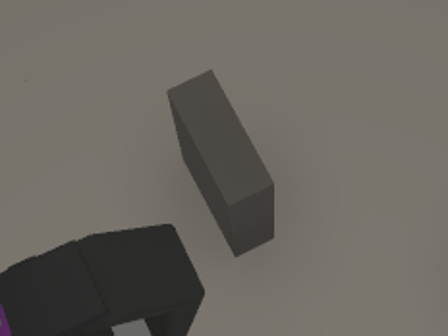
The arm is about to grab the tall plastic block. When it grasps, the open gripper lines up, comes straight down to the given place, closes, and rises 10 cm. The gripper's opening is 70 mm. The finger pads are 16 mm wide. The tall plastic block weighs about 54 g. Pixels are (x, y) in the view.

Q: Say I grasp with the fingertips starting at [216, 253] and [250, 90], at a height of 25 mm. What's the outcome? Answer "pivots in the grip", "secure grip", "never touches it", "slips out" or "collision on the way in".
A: secure grip
